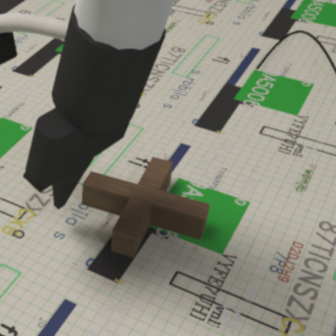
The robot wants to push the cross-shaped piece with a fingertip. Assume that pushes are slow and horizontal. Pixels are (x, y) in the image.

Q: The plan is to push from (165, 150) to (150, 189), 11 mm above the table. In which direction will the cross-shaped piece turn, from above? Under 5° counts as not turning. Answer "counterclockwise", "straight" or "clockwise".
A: straight
